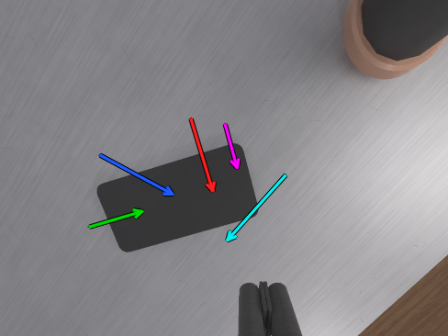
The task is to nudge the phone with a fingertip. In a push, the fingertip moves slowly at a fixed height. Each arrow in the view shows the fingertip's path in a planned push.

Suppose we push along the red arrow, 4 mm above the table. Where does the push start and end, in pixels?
From (191, 119) to (212, 190)

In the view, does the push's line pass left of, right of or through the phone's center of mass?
Right of it

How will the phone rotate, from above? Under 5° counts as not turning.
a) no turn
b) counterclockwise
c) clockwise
c
